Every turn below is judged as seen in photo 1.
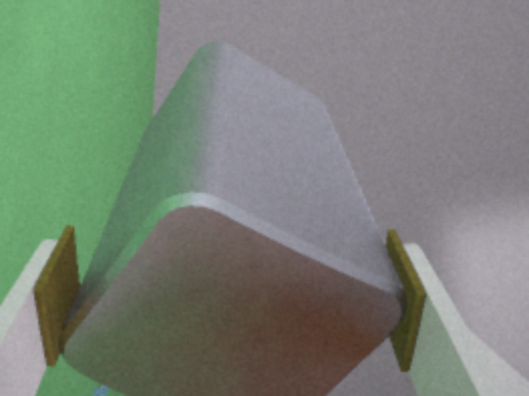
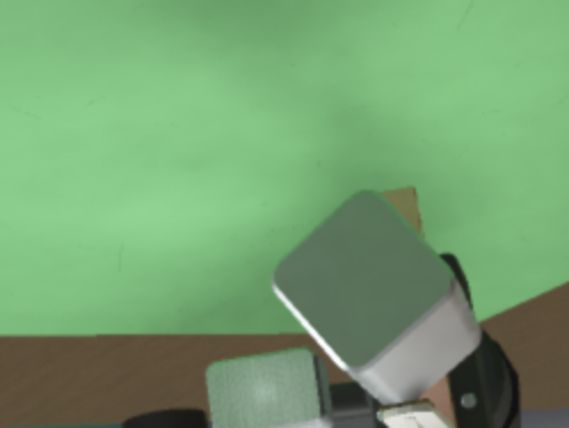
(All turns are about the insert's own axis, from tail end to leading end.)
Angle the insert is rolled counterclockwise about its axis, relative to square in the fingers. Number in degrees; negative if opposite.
-31
